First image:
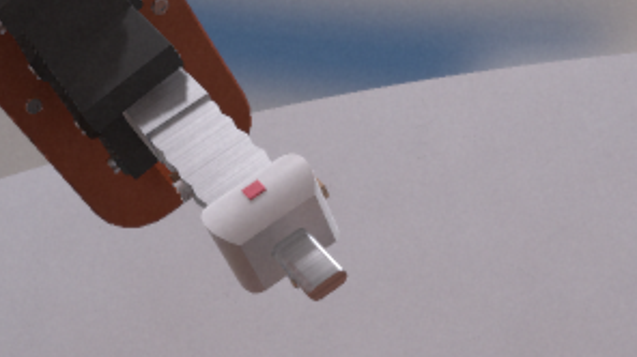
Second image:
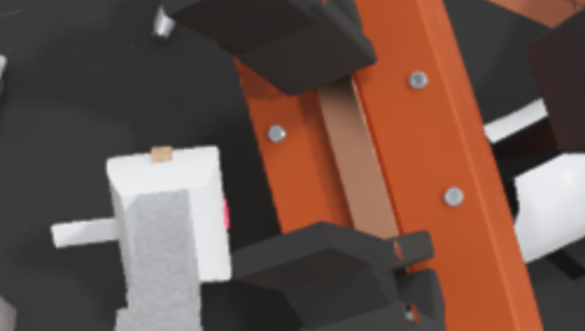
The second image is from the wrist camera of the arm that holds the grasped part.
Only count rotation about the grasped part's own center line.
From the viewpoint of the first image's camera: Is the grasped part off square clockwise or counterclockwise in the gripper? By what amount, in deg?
Clockwise, 6°

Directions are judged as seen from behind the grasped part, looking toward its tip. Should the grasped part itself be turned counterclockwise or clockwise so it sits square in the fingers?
Clockwise

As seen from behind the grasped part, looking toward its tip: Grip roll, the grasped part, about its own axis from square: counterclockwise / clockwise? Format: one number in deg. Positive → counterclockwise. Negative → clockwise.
6

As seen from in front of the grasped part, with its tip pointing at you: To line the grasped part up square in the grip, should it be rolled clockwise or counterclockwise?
Counterclockwise
